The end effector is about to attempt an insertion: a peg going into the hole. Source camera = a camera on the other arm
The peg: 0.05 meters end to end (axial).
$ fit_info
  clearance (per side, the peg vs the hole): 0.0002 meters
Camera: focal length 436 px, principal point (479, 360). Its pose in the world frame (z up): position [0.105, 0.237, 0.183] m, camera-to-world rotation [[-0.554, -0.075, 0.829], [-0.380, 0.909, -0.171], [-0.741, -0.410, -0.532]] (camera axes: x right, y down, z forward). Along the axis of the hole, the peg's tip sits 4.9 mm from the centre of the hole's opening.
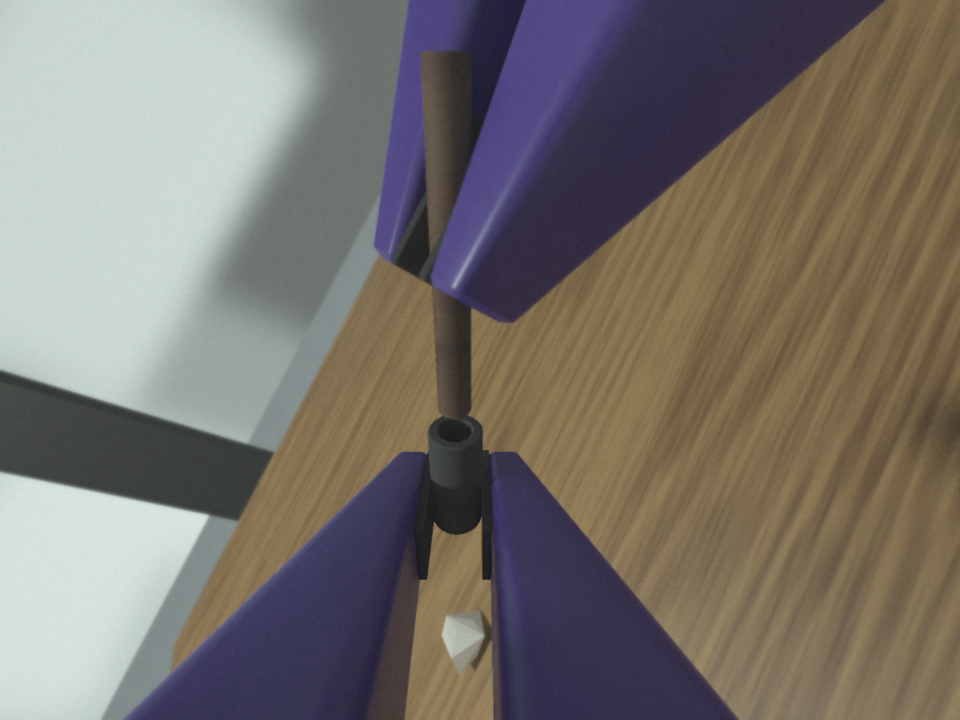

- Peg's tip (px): (454, 408)
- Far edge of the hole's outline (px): (455, 418)
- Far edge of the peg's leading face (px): (454, 398)
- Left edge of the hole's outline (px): (438, 430)
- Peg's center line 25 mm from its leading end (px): (451, 270)
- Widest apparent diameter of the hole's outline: 34 px
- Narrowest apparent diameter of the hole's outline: 22 px
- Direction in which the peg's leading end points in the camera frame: [-0.01, 0.85, 0.53]
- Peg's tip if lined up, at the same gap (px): (454, 408)
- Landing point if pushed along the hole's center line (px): (455, 429)

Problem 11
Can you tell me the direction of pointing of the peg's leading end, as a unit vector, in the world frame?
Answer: [0.38, 0.68, -0.62]

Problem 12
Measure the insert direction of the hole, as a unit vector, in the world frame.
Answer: [0.38, 0.68, -0.62]

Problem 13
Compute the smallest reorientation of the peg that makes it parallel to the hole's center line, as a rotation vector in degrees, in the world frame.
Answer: [0, 0, 0]
